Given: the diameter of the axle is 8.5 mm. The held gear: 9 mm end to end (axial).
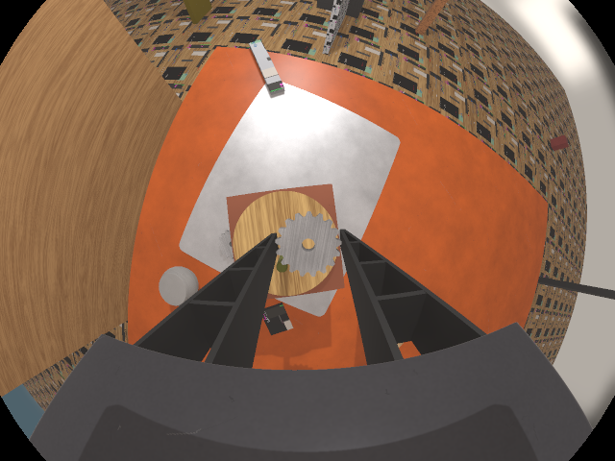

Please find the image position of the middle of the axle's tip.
[281, 267]
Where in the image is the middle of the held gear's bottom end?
[308, 242]
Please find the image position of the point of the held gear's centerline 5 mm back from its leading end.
[308, 244]
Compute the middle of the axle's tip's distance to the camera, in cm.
16.0 cm
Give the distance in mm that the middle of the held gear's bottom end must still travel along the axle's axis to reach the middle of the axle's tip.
Hard to tell when looking along the axis: about 2 to 19 mm. A side view would help.
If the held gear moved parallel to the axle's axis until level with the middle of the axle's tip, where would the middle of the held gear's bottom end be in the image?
[307, 242]
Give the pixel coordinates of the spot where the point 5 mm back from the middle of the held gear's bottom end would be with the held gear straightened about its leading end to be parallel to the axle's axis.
[309, 243]
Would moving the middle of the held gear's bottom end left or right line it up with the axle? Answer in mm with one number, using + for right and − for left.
-19.1
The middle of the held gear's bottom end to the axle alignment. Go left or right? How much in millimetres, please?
left, 19.1 mm
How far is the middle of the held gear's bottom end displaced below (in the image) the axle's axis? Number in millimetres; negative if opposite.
-18.1
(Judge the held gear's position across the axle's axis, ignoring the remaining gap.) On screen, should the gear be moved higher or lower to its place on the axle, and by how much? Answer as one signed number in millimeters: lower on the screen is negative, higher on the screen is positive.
-18.1 mm
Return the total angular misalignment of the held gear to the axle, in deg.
9°
